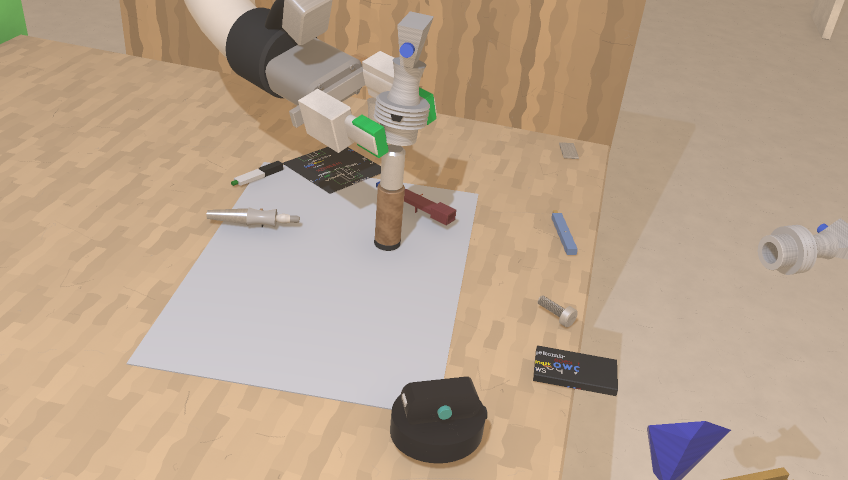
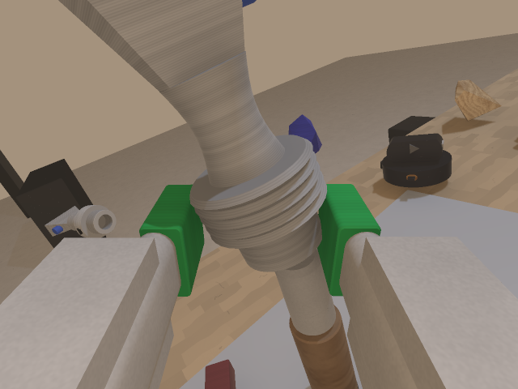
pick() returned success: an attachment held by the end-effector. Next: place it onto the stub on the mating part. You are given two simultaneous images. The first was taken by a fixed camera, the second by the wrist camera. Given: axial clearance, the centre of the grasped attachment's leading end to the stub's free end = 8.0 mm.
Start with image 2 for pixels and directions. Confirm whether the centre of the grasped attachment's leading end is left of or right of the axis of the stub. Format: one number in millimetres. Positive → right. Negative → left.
-2.9
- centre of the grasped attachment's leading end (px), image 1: (397, 138)
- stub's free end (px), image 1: (394, 148)
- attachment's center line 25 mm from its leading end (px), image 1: (402, 107)
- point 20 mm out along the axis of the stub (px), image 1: (395, 125)
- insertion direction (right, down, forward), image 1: [-0.08, 0.83, 0.56]
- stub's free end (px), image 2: (295, 256)
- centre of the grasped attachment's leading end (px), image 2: (282, 240)
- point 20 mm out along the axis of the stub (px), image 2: (282, 210)
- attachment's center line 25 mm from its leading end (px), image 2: (254, 181)
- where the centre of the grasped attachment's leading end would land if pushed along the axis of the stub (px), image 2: (288, 258)
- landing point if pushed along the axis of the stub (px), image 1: (396, 147)

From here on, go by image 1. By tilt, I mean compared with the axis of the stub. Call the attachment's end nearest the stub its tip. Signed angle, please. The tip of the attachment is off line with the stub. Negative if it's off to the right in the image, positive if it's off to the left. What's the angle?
5°

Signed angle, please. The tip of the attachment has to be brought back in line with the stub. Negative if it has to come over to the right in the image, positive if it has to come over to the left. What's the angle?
-5°
